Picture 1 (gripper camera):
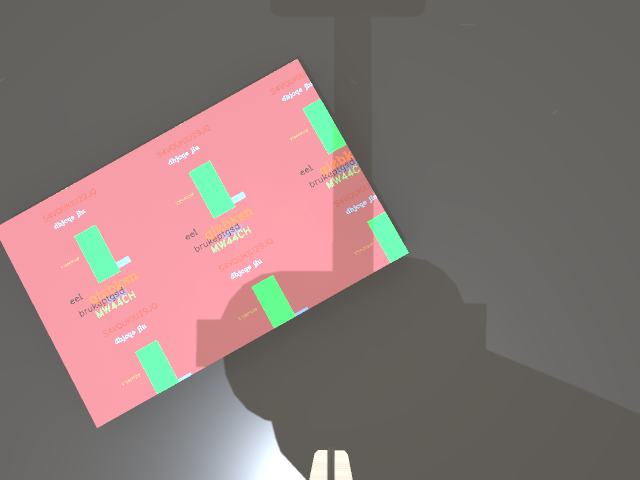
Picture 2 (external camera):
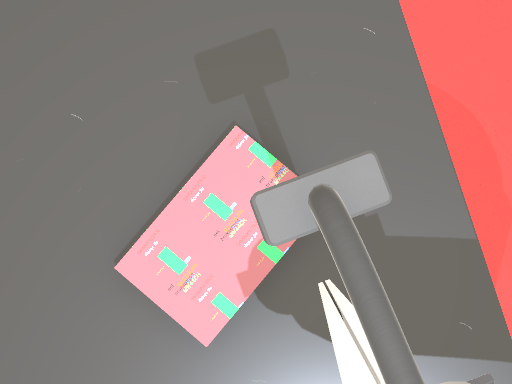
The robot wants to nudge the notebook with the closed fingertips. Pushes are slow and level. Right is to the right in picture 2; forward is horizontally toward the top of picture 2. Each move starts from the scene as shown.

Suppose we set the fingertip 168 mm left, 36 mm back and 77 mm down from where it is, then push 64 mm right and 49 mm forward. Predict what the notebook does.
It slides along with almost no turn.

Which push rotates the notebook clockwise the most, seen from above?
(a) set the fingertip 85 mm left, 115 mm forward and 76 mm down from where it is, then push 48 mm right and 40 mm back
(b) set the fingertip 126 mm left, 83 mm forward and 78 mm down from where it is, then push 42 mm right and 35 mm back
(a)

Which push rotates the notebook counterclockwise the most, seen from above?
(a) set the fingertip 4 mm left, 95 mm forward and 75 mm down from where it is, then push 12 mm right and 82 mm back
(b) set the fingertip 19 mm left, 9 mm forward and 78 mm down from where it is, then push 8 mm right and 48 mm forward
(b)

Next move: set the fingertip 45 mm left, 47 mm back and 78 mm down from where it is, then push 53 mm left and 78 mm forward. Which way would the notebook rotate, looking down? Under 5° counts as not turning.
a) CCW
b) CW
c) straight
b

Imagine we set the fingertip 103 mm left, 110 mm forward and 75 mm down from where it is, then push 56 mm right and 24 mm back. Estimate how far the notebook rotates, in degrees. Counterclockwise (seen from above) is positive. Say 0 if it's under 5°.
-24
